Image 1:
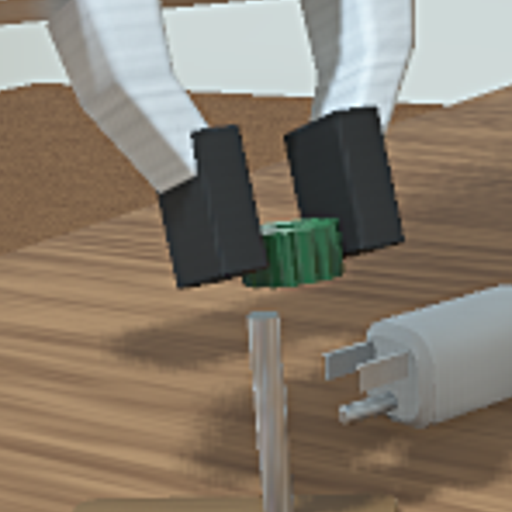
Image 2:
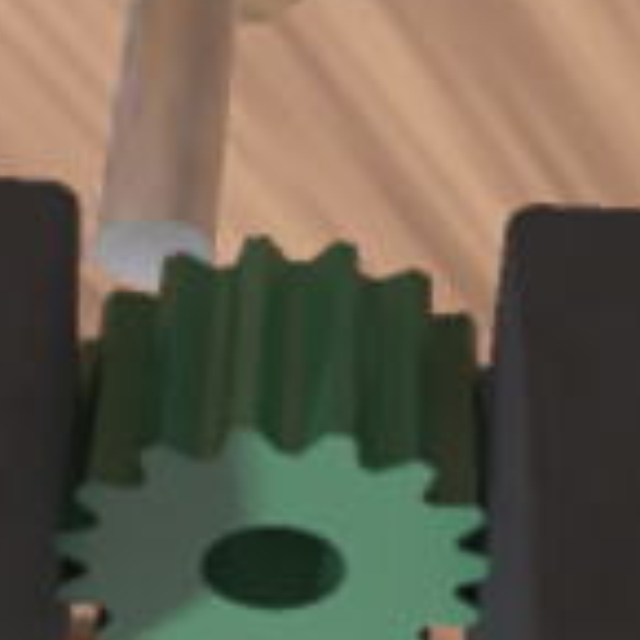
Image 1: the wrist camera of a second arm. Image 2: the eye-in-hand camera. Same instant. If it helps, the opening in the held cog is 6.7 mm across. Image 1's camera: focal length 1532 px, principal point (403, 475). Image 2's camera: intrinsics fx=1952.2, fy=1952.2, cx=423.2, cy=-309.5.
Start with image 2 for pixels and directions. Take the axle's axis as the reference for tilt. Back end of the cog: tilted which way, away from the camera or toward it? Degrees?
Toward the camera, 7.2°

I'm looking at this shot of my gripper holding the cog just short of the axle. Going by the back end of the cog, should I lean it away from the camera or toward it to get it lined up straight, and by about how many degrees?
Away from the camera, 7.2°
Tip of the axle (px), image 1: (262, 315)
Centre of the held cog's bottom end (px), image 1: (293, 279)
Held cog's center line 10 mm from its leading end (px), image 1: (287, 228)
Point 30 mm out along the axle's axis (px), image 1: (250, 164)
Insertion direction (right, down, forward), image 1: [0.04, 0.92, 0.39]
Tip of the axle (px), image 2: (153, 253)
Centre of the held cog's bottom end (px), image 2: (284, 372)
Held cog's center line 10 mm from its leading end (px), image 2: (274, 558)
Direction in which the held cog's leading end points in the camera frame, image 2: [-0.01, -0.56, 0.83]
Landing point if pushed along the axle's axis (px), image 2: (291, 263)
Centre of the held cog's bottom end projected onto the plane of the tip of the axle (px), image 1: (295, 309)

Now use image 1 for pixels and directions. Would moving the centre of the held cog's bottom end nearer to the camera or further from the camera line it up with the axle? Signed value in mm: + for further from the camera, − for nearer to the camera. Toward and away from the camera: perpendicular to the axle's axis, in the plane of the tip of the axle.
-2.7

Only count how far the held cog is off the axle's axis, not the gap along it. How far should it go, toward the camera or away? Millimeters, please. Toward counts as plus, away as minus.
+2.7 mm

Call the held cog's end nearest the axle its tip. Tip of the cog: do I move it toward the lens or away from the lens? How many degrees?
Away from the lens, 6.7°

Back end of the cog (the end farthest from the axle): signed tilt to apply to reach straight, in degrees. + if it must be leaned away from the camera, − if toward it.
-6.7°
